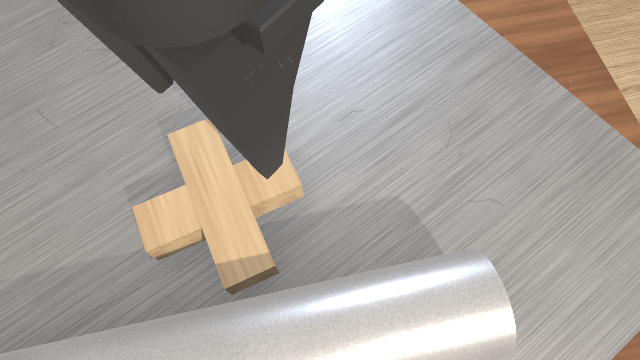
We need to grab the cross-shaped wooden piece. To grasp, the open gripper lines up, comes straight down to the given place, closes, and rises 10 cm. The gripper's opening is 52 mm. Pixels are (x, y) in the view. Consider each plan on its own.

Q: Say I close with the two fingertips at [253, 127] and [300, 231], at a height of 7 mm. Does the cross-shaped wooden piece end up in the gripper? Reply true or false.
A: true

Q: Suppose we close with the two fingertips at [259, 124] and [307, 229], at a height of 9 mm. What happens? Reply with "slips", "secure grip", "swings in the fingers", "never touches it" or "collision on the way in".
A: secure grip

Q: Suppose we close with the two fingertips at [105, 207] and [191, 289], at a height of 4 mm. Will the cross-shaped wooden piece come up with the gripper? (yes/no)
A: no

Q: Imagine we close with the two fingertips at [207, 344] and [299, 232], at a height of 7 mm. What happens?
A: A finger hits the solid steel rod on the way in.

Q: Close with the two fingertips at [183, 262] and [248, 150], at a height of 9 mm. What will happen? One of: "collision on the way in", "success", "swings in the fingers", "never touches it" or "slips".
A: success
